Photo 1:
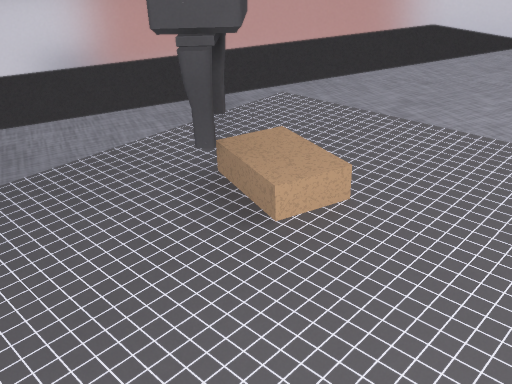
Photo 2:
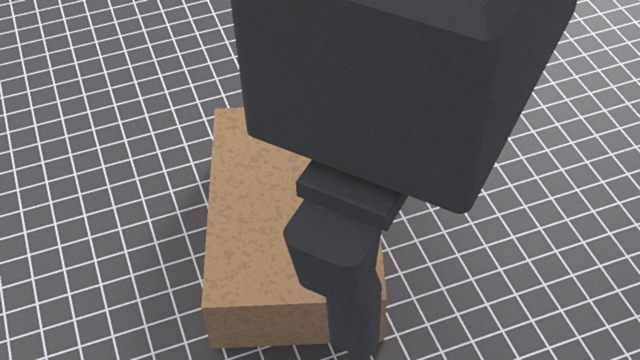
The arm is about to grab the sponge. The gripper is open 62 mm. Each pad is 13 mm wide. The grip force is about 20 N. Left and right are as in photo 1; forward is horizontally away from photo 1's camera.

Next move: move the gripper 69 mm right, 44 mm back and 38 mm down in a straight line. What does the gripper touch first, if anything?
The sponge
